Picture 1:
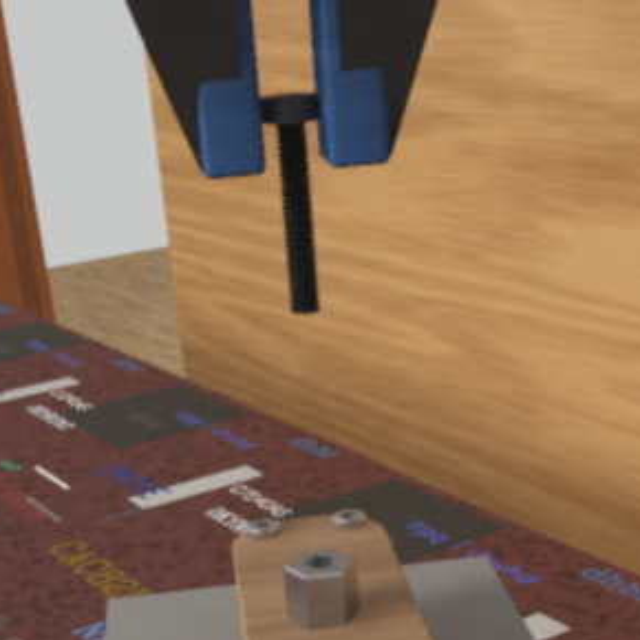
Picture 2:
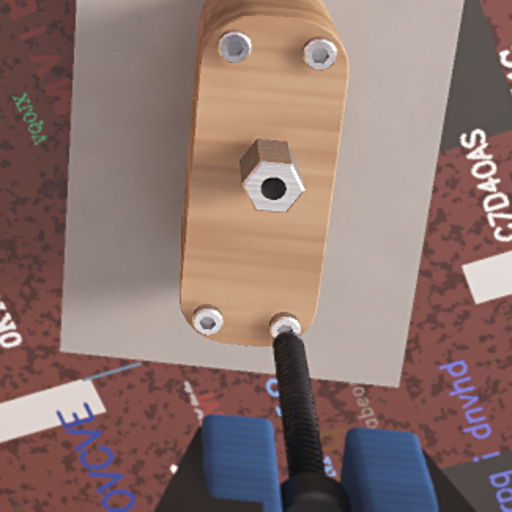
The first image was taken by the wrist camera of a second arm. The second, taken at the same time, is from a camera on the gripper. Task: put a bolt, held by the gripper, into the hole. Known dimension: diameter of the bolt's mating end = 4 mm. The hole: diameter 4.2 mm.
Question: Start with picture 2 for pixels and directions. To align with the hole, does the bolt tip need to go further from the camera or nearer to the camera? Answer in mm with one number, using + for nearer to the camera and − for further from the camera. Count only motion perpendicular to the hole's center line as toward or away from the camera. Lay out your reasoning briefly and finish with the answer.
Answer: Picture 2: leading end at (288, 343), hole at (273, 188)
Picture 1: leading end at (305, 311), hole at (319, 561)
Let g be the gap along the axis, d the offset away from picture 2's camera, and s the offset to the right in picture 2
s ≈ -1.3 mm
In picture 2 it looks 18.8 mm out along the axis: 0.51 g + 0.86 d + 0.01 s = 18.8
In picture 1 it looks 32.1 mm out along the axis: 0.92 g + 0.38 d - 0.13 s = 32.1
Solving: g = 34.0 mm, d = 1.7 mm
=> 1.7
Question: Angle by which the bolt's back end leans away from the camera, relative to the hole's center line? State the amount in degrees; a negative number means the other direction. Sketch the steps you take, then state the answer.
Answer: Leading end at (288, 343)
20 mm back along its center line: (307, 479)
If it were straight, that would be at (307, 479)
The difference has a component of 0.0 px nearer to the camera
At about 7.93 px/mm, that's 0.0 / 7.93 = 0.0 mm
Its back end leans asin(0.0 / 20) = 0° that way
=> 0
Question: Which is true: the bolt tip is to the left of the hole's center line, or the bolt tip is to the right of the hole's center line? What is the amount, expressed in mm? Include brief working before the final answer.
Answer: Leading end at (288, 343), hole at (273, 188)
Gap along the axis ≈ 34.2 mm
Pushed straight in, it lands at (266, 197)
Its miss has a component of 8.0 px to the left
Scale that way ≈ 6.14 px/mm
Offset = 8.0 / 6.14 = 1.3 mm
=> 1.3 mm left
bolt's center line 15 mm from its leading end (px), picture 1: (295, 188)
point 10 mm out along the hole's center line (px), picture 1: (314, 494)
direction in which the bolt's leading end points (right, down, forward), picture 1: [0.06, 0.88, 0.48]
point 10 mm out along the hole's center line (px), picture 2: (279, 223)
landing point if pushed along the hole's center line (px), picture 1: (324, 555)
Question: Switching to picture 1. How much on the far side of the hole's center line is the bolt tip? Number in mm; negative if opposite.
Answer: 1.9
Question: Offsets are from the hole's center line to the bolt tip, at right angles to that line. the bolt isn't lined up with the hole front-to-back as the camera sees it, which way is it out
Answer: back, away from the camera
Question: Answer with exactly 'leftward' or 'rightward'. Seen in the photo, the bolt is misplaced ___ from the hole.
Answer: rightward
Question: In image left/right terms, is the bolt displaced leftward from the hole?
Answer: No
